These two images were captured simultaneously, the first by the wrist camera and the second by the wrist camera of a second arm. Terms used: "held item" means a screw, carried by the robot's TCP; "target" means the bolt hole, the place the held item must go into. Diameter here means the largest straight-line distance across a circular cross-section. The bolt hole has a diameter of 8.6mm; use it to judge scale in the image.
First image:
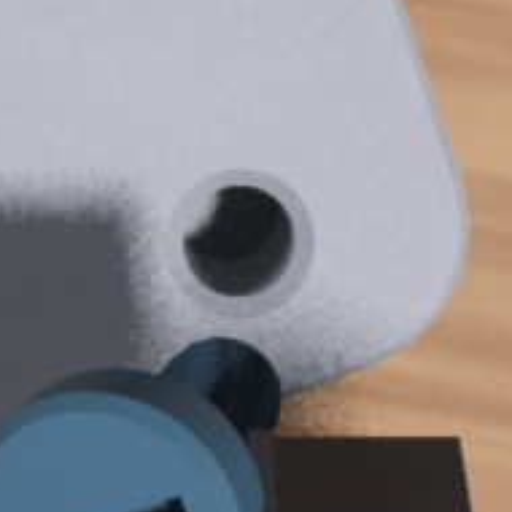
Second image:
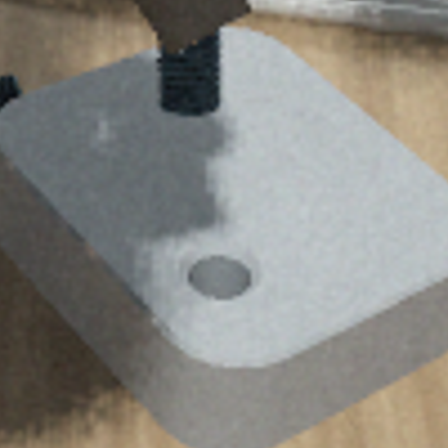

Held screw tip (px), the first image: (223,395)
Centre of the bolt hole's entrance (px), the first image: (240,245)
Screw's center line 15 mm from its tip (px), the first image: (167,458)
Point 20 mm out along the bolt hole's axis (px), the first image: (258,297)
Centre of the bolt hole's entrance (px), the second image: (220,269)
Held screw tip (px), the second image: (190,105)
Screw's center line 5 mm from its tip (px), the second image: (189,67)
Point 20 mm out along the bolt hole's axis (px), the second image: (230,155)
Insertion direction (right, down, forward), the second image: [-0.11, 0.72, 0.68]
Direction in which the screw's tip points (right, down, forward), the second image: [-0.02, 0.88, 0.48]
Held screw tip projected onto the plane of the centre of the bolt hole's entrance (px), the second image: (180,261)
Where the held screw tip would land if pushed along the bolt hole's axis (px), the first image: (204,309)
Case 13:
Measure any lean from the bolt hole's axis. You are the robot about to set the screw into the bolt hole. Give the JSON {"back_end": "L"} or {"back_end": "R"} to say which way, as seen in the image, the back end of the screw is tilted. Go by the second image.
{"back_end": "L"}
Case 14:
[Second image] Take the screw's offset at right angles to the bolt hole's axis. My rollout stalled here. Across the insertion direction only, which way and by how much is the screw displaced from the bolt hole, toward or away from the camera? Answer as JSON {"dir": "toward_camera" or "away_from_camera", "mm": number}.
{"dir": "away_from_camera", "mm": 1.1}
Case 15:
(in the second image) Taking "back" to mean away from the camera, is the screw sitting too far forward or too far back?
too far back
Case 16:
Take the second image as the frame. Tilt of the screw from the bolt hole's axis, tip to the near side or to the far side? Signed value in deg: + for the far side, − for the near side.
-15
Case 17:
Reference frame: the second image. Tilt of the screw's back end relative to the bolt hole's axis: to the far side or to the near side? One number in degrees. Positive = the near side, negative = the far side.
-15
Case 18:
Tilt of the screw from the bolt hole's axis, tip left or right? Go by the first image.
Right
